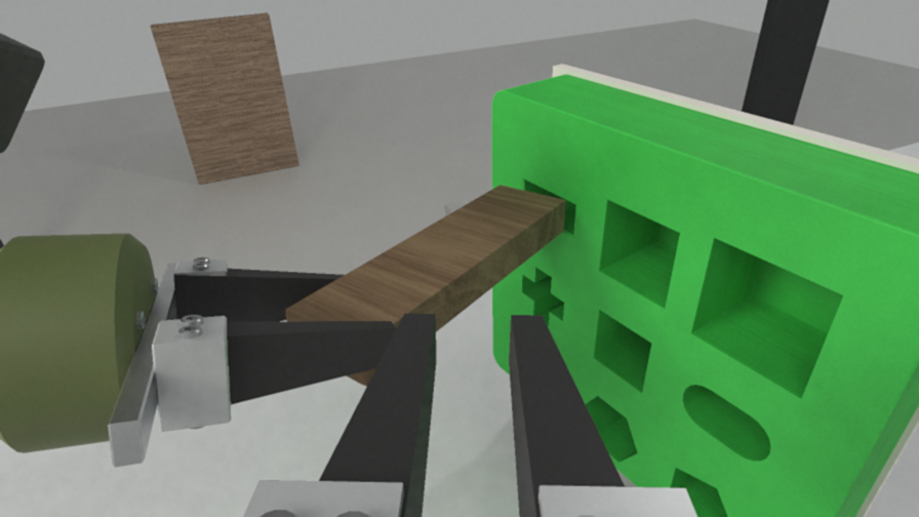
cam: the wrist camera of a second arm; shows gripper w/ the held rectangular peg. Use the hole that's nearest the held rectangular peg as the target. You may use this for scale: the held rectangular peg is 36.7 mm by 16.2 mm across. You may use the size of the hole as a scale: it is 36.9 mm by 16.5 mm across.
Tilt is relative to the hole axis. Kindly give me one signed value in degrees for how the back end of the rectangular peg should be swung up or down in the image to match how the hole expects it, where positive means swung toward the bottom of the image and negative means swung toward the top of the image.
-8°
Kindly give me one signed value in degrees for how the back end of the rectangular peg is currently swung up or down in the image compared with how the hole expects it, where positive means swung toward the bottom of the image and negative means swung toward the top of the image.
+8°
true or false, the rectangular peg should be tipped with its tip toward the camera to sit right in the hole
true
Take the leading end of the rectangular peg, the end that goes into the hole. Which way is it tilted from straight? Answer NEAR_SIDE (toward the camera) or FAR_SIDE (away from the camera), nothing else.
FAR_SIDE
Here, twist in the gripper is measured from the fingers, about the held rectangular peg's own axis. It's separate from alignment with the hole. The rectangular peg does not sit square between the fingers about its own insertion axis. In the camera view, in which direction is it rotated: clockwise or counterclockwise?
Clockwise
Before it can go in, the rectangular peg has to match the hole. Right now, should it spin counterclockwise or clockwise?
clockwise
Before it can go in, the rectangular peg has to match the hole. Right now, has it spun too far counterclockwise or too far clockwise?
counterclockwise
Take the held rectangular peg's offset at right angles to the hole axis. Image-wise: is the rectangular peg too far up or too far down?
Too far up
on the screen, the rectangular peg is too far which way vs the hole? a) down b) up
b
